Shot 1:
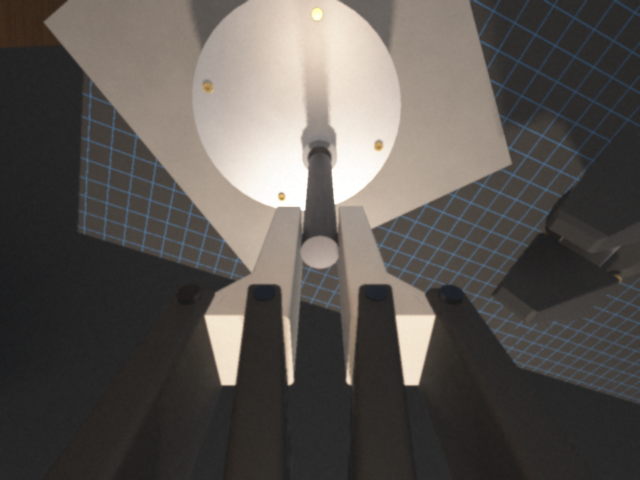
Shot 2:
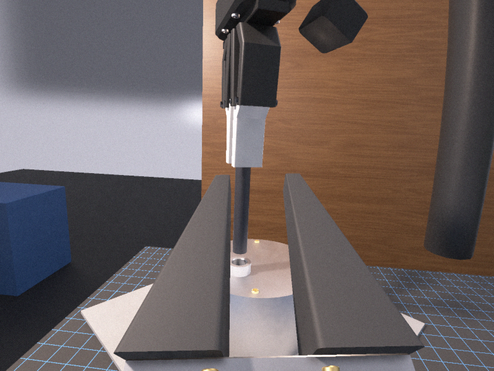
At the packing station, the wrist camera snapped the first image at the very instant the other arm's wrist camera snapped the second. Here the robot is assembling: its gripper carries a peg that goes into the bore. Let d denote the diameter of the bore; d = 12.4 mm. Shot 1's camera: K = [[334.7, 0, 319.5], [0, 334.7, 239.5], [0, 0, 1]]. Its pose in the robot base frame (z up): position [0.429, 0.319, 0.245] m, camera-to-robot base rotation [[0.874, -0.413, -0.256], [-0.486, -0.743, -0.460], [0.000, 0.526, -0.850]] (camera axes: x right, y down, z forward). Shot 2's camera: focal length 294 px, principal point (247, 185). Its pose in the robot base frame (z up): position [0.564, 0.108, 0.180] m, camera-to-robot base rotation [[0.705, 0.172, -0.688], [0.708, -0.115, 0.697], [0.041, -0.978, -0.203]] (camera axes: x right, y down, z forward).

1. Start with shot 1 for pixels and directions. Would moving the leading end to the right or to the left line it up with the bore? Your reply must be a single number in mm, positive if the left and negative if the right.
0
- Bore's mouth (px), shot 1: (319, 158)
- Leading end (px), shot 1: (320, 164)
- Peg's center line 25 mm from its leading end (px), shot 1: (320, 182)
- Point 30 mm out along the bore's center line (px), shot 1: (319, 178)
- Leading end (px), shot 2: (239, 251)
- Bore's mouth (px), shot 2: (239, 261)
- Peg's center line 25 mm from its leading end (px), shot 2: (240, 222)
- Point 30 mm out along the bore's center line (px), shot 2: (240, 227)
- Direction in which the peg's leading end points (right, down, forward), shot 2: [-0.04, 0.98, 0.20]
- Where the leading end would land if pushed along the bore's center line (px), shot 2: (239, 261)
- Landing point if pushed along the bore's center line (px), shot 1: (320, 158)
